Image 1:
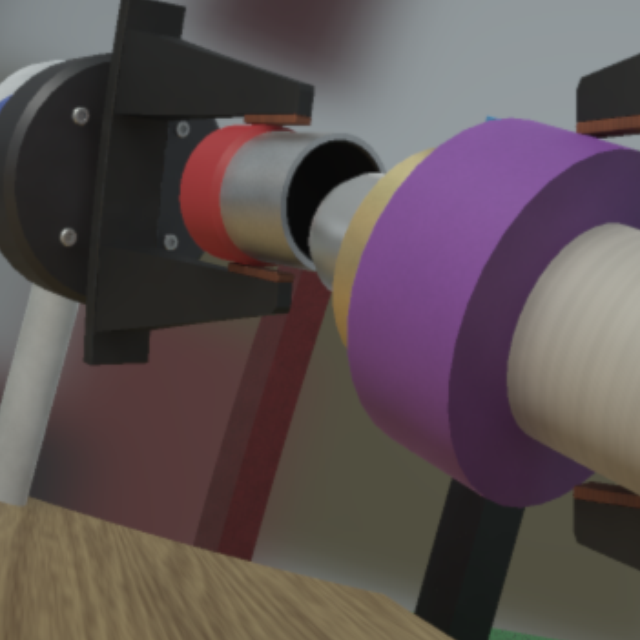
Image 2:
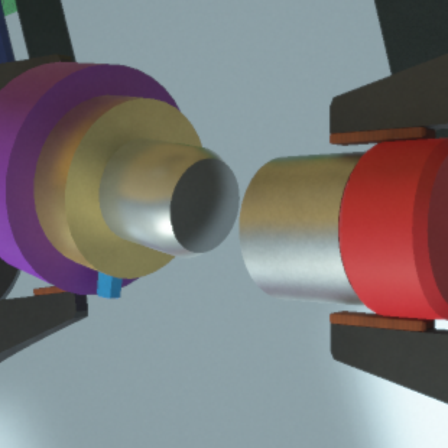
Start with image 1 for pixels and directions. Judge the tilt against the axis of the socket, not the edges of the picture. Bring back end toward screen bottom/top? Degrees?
Toward screen top, 11°
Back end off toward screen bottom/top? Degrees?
Toward screen bottom, 11°
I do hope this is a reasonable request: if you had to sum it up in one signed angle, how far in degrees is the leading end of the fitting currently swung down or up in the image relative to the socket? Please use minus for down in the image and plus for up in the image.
+11°
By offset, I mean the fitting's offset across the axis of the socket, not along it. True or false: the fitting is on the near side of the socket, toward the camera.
True
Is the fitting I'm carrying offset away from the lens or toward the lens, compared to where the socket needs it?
It's offset toward the lens.
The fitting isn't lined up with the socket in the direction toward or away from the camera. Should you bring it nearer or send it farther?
Farther
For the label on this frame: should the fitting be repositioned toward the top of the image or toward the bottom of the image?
Top
